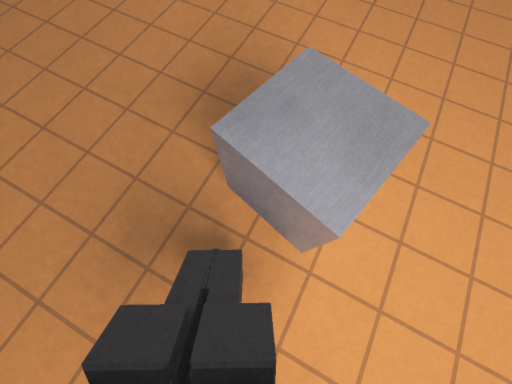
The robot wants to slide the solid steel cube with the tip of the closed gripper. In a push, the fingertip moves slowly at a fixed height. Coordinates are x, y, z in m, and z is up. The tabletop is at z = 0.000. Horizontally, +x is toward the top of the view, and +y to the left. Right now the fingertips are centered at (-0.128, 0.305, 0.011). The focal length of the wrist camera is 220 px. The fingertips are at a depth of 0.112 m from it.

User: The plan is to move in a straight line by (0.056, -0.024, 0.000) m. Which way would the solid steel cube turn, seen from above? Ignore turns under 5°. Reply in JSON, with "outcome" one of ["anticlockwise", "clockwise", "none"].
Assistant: {"outcome": "clockwise"}

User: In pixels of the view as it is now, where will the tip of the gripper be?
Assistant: (262, 163)
